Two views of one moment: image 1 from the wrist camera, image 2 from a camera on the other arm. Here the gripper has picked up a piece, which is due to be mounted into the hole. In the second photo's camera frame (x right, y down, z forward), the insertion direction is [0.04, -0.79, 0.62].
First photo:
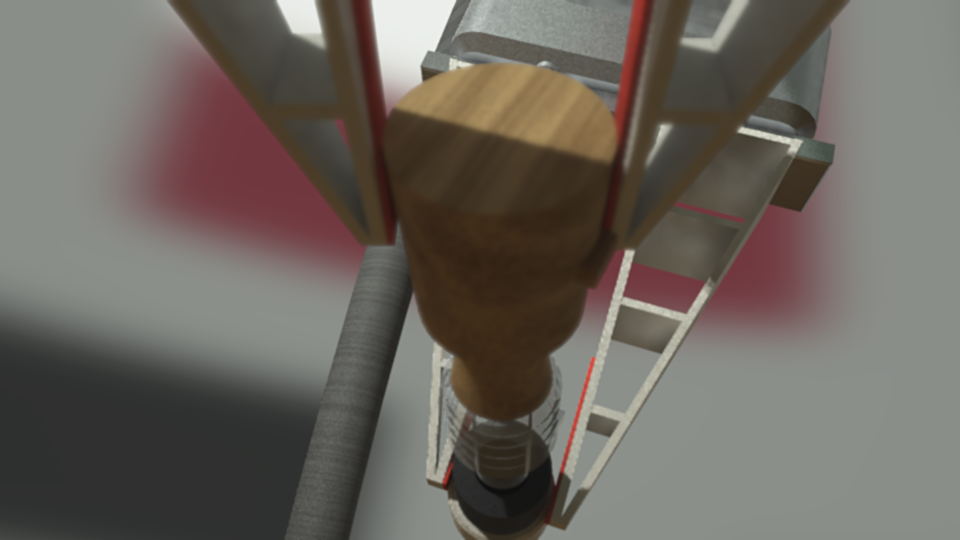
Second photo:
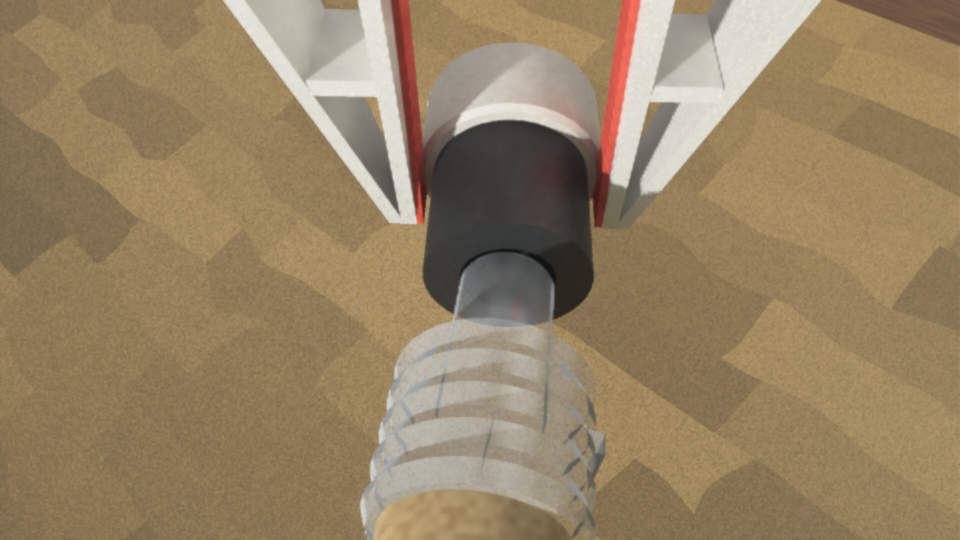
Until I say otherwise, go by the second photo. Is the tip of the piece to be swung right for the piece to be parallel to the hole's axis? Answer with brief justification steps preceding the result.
Tip at [507, 286]
20 mm back along its center line: [483, 471]
If it were straight, that would be at [502, 494]
The difference has a component of 18.8 px left
At about 13.28 px/mm, that's 18.8 / 13.28 = 1.4 mm
Its tail end leans asin(1.4 / 20) = 4° that way, so its tip points right
Answer: no

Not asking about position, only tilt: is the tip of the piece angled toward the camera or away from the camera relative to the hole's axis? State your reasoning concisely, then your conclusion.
Tip at [507, 286]
20 mm back along its center line: [483, 471]
If it were straight, that would be at [502, 494]
The difference has a component of 18.0 px toward the camera
At about 5.27 px/mm, that's 18.0 / 5.27 = 3.4 mm
Its tail end leans asin(3.4 / 20) = 10° that way, so its tip points away from the camera
Answer: away

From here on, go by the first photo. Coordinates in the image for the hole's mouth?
[502, 466]

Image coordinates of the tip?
[502, 464]

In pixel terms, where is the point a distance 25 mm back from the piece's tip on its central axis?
[501, 379]

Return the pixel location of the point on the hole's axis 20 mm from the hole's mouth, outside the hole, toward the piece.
[504, 426]

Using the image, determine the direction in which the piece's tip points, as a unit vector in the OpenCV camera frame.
[0.03, 0.65, 0.76]

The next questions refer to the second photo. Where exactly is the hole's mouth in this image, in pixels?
[507, 279]

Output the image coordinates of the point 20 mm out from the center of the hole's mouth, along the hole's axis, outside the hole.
[502, 483]

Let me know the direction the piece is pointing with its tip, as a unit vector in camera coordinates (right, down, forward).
[0.11, -0.67, 0.74]

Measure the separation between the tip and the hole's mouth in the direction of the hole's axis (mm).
0.9

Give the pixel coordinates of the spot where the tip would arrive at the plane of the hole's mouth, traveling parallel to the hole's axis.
[507, 278]

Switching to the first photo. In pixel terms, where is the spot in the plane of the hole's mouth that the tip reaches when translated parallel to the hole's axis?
[502, 465]
